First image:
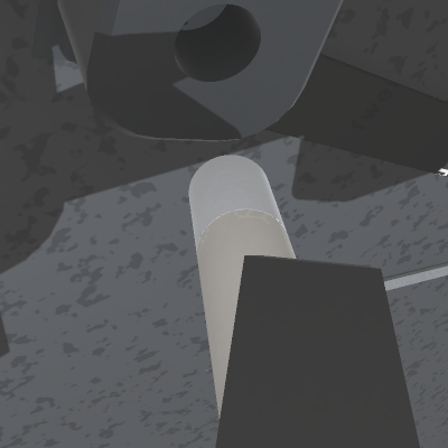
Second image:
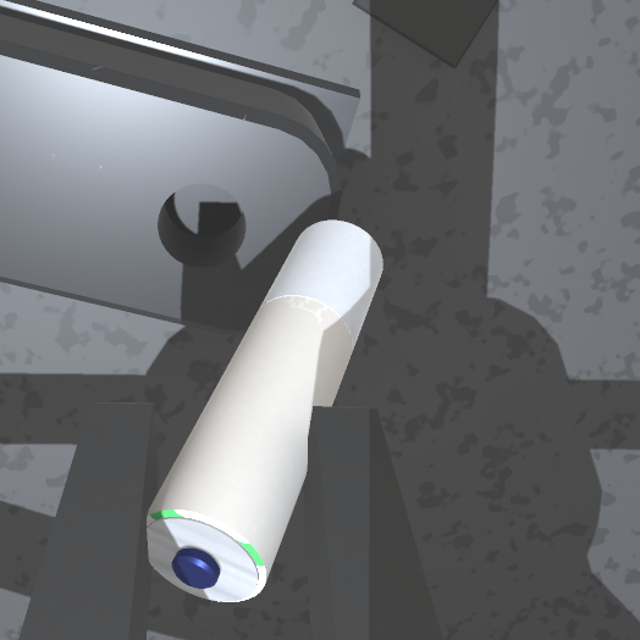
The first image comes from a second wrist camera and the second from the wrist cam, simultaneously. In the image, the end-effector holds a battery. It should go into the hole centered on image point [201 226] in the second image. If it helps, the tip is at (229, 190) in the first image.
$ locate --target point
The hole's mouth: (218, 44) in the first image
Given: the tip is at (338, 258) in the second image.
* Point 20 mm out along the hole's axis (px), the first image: (276, 152)
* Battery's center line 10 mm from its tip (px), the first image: (238, 227)
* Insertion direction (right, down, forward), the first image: [-0.37, -0.72, 0.59]
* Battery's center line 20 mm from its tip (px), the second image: (289, 365)
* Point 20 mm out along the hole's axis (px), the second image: (195, 287)
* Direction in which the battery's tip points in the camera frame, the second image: [0.34, -0.58, 0.74]
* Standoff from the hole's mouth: 0.93 cm
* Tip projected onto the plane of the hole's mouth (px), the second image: (329, 232)
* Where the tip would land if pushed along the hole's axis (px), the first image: (207, 144)
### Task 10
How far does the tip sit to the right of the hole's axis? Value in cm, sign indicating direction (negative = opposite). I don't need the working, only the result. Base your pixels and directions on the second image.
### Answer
+1.59
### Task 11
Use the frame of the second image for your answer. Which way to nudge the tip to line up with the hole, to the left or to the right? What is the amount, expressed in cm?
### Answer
Left, 1.59 cm
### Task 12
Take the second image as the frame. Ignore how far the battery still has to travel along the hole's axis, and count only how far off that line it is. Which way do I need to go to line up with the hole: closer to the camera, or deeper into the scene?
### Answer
Closer to the camera.
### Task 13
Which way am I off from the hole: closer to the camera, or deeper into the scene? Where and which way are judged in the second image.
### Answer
Deeper into the scene.
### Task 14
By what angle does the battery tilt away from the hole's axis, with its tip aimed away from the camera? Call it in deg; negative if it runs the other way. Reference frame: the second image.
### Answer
-10.2
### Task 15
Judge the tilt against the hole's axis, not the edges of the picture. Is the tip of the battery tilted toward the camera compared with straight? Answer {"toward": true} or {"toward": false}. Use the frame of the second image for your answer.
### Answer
{"toward": true}
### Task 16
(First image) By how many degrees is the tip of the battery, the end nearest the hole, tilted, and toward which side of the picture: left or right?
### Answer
3.7° to the right
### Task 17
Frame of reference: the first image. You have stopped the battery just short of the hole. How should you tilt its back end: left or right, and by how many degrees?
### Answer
Right, 3.7°
